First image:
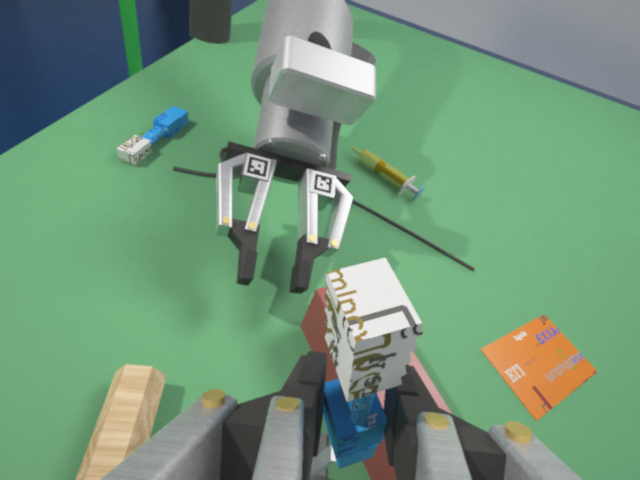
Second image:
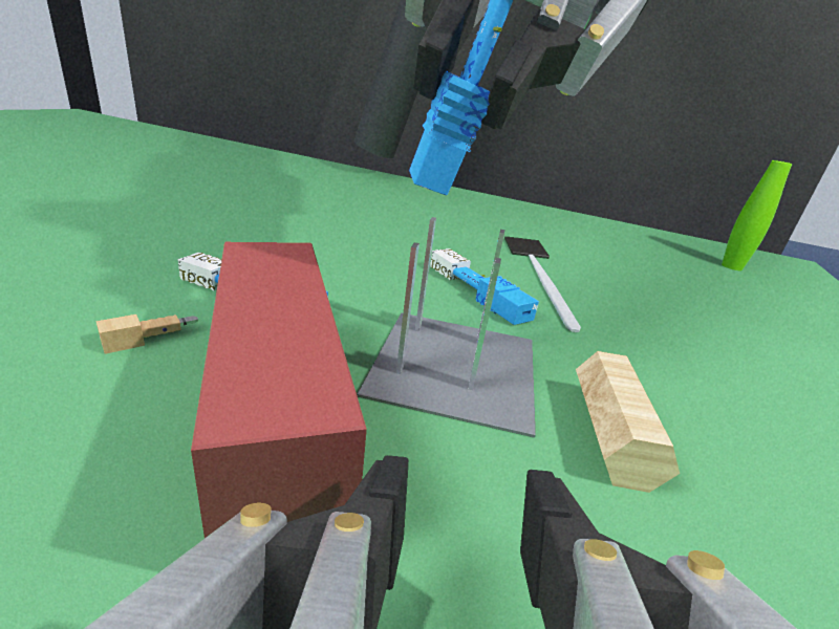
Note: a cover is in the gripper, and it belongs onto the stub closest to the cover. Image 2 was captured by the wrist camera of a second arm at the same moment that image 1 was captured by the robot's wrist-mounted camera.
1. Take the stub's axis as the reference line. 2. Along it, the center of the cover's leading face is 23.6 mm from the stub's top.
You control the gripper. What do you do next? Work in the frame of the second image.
Swing the cover's back end 14.8 deg left and 2.1 deg away from the camera, pivoting on its leading end. Turn it 19.7 deg clockwise, as seen from its back end. Shift the cover 1.6 mm left. Then push it straight on.
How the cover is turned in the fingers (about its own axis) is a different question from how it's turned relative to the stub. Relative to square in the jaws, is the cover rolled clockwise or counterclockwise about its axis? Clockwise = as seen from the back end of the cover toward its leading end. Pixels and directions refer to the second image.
counterclockwise
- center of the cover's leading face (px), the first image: [348, 436]
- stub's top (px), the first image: [333, 452]
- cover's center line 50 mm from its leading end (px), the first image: [357, 380]
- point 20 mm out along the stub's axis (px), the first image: [349, 439]
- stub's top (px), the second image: [415, 245]
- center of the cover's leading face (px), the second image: [427, 182]
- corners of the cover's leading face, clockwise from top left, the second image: [408, 170], [440, 181], [447, 196], [413, 184]
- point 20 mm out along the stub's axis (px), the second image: [421, 192]
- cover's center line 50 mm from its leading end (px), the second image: [490, 28]
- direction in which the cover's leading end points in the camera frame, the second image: [-0.37, 0.80, 0.48]
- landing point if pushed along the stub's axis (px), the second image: [419, 245]
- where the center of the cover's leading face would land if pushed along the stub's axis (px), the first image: [329, 452]
